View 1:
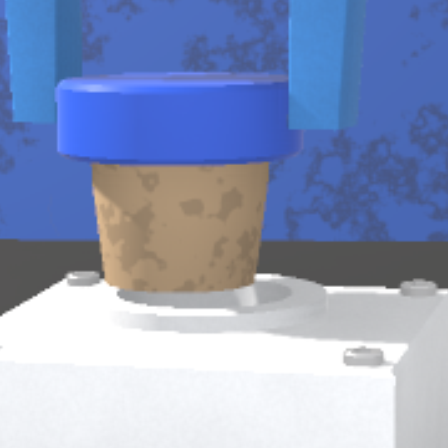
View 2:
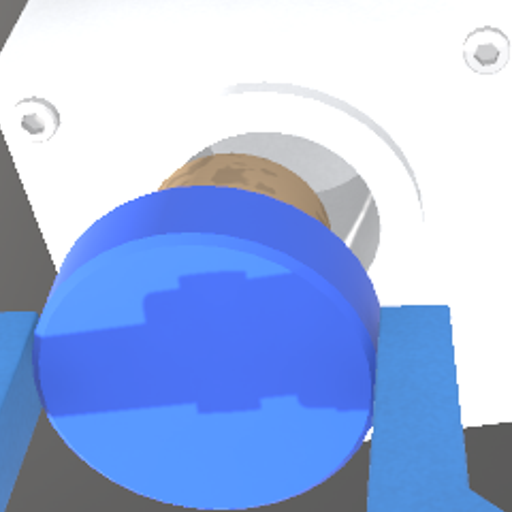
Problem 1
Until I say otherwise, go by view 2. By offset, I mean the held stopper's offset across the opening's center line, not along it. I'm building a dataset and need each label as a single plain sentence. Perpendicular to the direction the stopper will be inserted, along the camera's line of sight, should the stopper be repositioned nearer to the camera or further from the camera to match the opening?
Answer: It should be repositioned nearer to the camera.

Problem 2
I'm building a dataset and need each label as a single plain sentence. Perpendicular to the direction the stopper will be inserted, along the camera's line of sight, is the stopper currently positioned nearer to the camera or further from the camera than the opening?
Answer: It is positioned further from the camera.

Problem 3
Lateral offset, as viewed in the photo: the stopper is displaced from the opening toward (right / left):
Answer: Left
